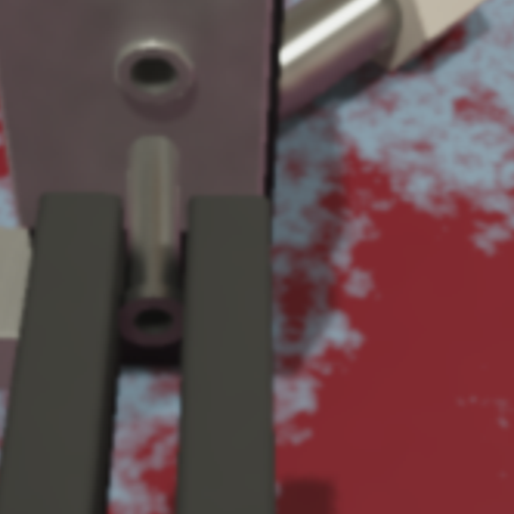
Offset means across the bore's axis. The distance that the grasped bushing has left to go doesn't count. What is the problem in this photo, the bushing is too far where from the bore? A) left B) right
B
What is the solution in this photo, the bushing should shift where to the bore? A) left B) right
A
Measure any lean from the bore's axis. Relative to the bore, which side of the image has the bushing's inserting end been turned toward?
Left
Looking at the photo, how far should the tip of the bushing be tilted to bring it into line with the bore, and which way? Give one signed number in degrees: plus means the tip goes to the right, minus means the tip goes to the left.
3°
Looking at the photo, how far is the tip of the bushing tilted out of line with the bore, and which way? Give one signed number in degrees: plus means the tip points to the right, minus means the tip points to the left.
-3°
